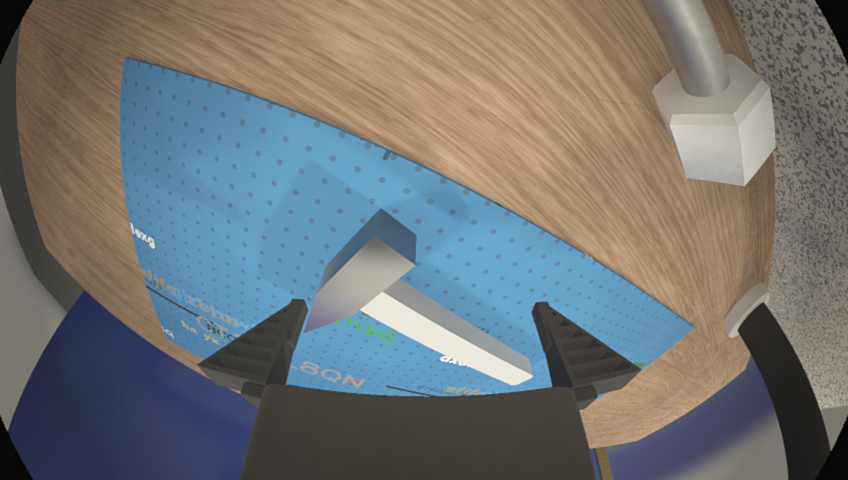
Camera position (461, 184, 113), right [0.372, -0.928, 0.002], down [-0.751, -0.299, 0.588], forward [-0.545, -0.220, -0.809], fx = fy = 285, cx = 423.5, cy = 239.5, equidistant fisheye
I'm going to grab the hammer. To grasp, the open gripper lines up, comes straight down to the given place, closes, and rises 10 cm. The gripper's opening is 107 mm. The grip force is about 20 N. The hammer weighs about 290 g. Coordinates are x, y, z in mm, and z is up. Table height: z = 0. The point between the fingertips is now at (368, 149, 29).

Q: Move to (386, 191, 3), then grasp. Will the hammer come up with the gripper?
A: No

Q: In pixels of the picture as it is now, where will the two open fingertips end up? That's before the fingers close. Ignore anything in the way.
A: (251, 217) and (466, 218)

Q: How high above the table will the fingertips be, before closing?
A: 3 mm
